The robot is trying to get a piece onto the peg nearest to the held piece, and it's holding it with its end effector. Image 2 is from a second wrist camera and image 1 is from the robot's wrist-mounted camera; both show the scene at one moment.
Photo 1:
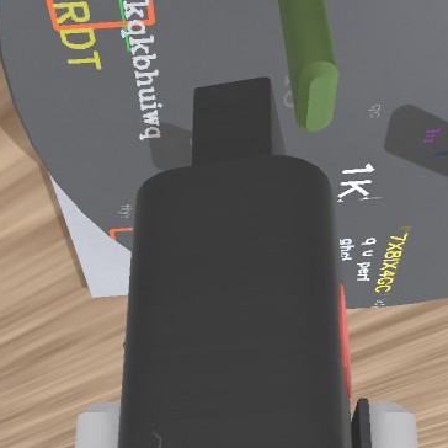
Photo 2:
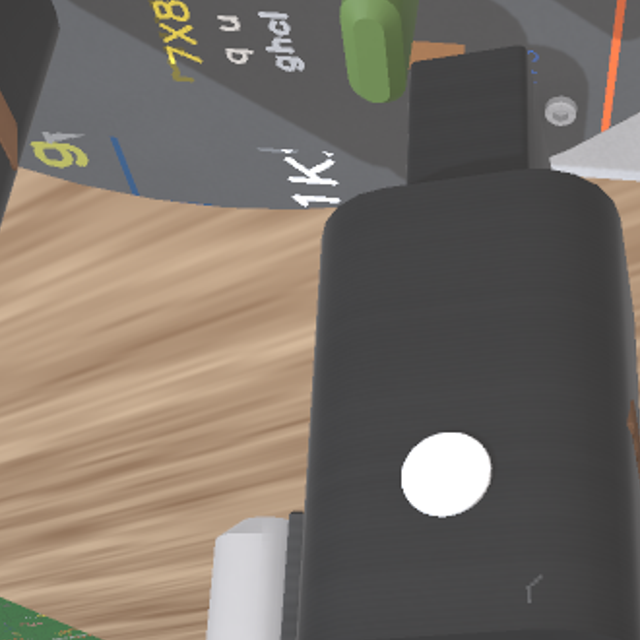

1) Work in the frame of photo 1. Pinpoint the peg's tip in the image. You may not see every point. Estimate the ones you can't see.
(317, 105)

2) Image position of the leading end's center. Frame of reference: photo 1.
(244, 130)

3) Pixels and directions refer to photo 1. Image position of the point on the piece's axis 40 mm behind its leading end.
(243, 366)

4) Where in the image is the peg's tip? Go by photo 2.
(372, 62)

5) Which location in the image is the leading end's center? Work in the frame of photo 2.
(486, 124)

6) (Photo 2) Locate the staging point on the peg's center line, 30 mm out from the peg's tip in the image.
(329, 312)

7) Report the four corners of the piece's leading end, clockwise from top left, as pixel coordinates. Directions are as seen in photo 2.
(407, 60), (525, 41), (554, 181), (452, 195)

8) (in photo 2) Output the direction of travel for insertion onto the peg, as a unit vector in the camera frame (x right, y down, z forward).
[0.09, -0.92, 0.38]

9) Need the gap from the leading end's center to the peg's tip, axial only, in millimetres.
5.5 mm

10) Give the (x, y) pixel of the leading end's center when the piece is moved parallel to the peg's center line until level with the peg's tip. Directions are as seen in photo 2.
(491, 82)

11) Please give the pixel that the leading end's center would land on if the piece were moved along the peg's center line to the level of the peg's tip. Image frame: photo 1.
(241, 103)

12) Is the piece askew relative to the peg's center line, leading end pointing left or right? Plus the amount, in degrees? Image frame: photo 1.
Right, 5°

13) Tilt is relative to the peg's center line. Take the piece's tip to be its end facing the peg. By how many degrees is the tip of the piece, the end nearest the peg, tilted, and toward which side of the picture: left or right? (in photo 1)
5° to the right

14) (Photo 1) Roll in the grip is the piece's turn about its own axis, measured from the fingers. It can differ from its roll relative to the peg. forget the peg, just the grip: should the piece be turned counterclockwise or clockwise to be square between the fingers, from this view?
clockwise

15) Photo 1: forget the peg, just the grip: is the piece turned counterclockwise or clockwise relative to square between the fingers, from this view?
counterclockwise

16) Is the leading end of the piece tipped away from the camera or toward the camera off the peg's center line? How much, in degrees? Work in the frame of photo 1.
Away, 1°

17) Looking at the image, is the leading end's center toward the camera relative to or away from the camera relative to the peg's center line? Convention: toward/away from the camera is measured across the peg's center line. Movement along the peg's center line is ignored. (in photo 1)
Toward

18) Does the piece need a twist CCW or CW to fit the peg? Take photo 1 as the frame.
It needs an 11° twist CW.

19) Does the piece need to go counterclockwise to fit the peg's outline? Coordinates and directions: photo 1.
No
